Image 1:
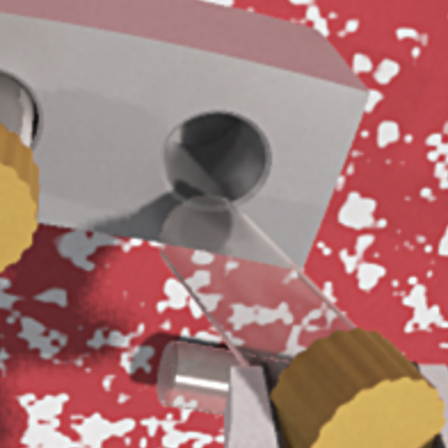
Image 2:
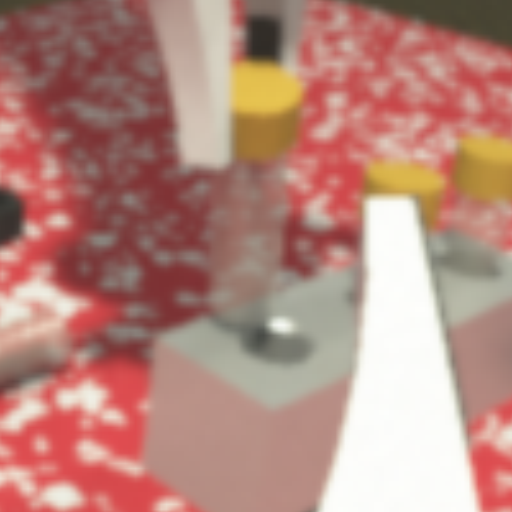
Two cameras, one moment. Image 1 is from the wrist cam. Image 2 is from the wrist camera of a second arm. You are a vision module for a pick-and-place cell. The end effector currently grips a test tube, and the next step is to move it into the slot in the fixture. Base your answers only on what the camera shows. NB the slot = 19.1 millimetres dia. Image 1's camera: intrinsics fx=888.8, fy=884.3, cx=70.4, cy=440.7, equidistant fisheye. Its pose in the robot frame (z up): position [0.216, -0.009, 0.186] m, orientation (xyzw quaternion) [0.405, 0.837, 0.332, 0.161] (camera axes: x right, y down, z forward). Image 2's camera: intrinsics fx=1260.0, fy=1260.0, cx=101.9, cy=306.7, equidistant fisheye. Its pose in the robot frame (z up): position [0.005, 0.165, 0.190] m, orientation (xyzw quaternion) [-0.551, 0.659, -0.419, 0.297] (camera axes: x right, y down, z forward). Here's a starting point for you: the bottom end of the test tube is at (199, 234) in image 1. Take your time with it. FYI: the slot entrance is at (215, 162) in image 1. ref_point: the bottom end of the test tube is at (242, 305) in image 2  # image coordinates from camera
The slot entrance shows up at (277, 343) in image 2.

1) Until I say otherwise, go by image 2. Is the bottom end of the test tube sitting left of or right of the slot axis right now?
left
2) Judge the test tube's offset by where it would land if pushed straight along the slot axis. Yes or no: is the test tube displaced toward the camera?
No
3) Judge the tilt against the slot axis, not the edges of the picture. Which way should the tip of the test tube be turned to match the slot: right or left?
Left
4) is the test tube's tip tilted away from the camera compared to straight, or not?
yes
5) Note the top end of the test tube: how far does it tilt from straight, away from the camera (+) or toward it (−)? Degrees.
-15°
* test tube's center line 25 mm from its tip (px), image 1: (256, 298)
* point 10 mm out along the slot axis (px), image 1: (223, 186)
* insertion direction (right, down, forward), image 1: [0.00, -0.69, 0.73]
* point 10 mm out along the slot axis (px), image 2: (283, 307)
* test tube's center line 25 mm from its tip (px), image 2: (247, 228)
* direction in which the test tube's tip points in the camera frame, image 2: [0.03, 0.73, 0.68]
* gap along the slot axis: 4.5 mm
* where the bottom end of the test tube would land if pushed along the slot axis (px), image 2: (239, 321)
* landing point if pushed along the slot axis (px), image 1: (197, 222)
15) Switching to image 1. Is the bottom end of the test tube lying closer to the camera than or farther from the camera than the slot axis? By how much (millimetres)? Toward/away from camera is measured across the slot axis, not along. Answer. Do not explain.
11.4 mm farther
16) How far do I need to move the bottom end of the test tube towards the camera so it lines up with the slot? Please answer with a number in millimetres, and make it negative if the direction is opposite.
11.4
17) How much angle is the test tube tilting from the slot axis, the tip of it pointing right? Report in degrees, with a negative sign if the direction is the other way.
-15
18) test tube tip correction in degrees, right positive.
15
